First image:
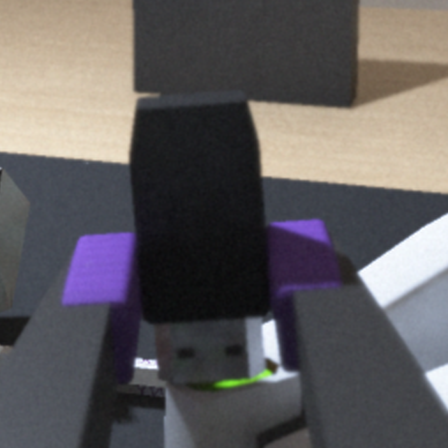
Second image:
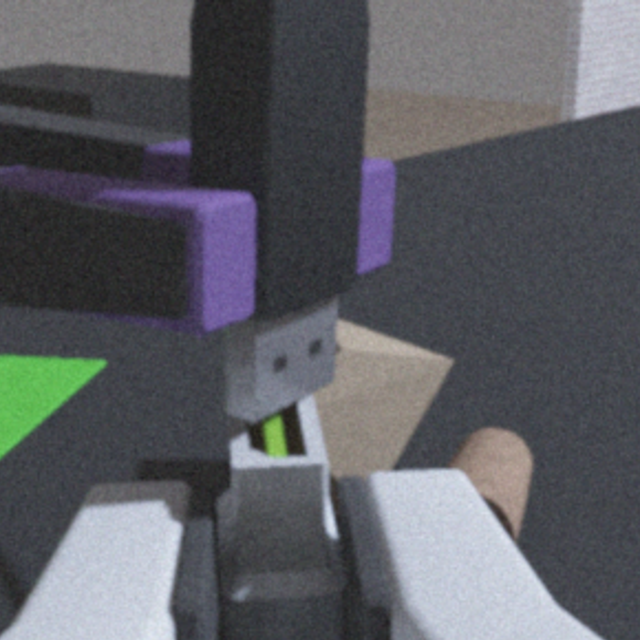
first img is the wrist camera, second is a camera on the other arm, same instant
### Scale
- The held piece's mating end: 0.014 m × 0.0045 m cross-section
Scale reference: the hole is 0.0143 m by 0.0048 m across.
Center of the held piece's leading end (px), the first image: (212,375)
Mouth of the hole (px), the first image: (235,375)
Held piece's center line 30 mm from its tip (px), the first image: (194,152)
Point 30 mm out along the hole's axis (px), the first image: (242,155)
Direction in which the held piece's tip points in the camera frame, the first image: [0.08, 0.99, 0.14]
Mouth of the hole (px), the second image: (273,422)
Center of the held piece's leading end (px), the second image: (274,398)
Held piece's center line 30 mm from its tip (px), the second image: (283,35)
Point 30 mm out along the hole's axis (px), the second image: (261,56)
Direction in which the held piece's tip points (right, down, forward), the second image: [-0.02, 0.92, 0.40]
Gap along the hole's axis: 0.1 cm
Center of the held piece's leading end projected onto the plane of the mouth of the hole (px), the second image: (275,406)
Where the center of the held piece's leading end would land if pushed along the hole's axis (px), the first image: (211,381)
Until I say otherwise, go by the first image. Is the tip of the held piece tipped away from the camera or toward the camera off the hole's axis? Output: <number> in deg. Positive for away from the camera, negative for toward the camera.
0
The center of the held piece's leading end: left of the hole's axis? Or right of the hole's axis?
Left
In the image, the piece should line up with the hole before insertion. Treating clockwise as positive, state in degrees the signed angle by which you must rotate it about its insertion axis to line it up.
-34°
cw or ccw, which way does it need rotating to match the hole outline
ccw
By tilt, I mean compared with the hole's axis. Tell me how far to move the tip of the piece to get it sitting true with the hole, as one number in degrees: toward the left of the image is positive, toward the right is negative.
6°
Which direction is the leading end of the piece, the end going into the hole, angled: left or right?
right
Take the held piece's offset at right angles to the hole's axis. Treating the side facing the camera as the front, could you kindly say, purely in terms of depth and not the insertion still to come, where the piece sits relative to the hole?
In front of it
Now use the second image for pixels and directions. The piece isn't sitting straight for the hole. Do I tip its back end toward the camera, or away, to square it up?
Toward
